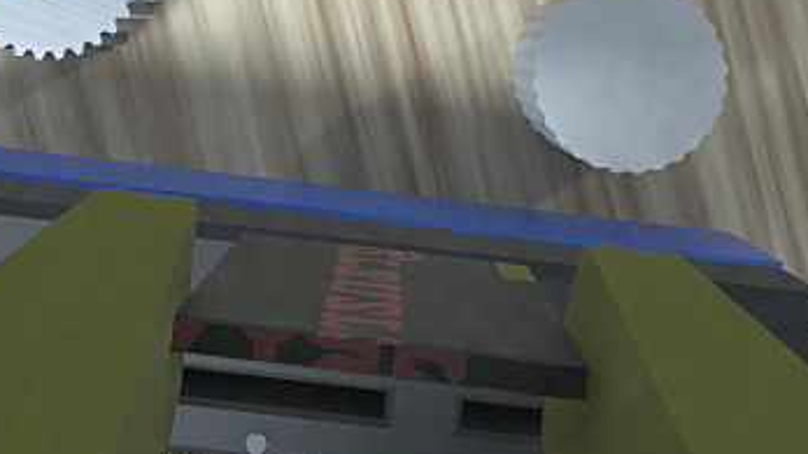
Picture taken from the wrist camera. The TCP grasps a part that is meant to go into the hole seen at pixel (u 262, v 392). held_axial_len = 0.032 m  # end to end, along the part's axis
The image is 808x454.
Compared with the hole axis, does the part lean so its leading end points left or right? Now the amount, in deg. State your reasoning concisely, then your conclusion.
Leading end at (383, 261)
30 mm back along its center line: (378, 349)
If it were straight, that would be at (391, 362)
The difference has a component of 12.3 px left
At about 17.04 px/mm, that's 12.3 / 17.04 = 0.7 mm
Its back end leans asin(0.7 / 30) = 1° that way, so its leading end points right
=> right, 1 deg
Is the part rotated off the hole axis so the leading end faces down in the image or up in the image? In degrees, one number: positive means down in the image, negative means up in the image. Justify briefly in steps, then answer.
Leading end at (383, 261)
30 mm back along its center line: (378, 349)
If it were straight, that would be at (391, 362)
The difference has a component of 12.3 px up in the image
At about 17.17 px/mm, that's 12.3 / 17.17 = 0.7 mm
Its back end leans asin(0.7 / 30) = 1° that way, so its leading end points down in the image
=> 1
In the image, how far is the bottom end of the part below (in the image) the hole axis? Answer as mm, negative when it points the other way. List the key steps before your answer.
Leading end at (383, 261), hole at (262, 392)
Gap along the axis ≈ 16.6 mm
Pushed straight in, it lands at (381, 227)
Its miss has a component of 164.8 px up in the image
Scale that way ≈ 10.22 px/mm
Offset = 164.8 / 10.22 = 16.1 mm
=> -16.1
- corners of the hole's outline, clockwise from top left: (139, 364), (389, 393), (385, 421), (135, 392)
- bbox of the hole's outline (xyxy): [135, 364, 389, 421]
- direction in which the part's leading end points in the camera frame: [0.02, 0.05, 1.00]
